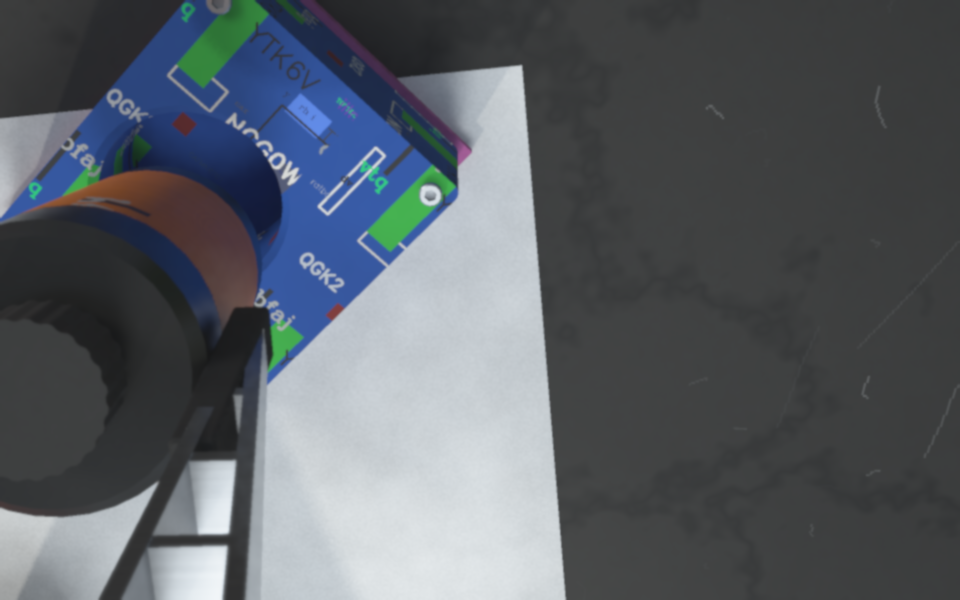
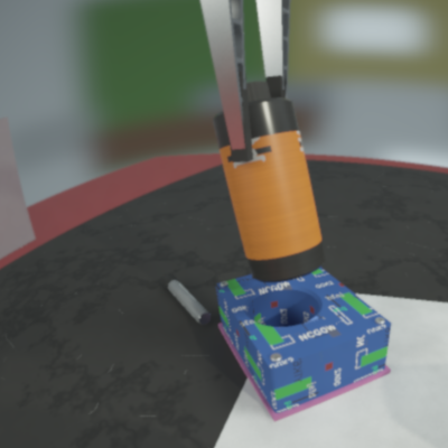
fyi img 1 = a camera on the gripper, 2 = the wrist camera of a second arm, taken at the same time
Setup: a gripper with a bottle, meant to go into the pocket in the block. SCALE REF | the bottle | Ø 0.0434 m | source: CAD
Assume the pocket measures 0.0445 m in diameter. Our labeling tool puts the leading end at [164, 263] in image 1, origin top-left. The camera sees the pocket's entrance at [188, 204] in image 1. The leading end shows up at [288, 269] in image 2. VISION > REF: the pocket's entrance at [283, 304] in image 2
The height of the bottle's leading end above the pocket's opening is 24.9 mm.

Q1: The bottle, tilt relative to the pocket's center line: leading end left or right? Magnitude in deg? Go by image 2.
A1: right, 10°

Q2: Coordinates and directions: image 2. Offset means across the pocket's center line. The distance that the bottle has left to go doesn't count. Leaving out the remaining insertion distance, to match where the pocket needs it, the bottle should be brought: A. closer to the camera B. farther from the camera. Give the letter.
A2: B

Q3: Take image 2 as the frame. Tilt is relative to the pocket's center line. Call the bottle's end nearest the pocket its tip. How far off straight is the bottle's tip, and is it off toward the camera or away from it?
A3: 9°, toward the camera

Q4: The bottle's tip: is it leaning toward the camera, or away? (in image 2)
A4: toward
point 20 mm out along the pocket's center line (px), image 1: [169, 233]
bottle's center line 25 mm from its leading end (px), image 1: [142, 284]
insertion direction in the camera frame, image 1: [-0.02, -0.41, 0.91]
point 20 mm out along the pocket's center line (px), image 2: [281, 275]
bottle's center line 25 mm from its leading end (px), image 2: [279, 227]
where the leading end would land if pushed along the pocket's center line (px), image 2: [290, 306]
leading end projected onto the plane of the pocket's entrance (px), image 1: [189, 224]
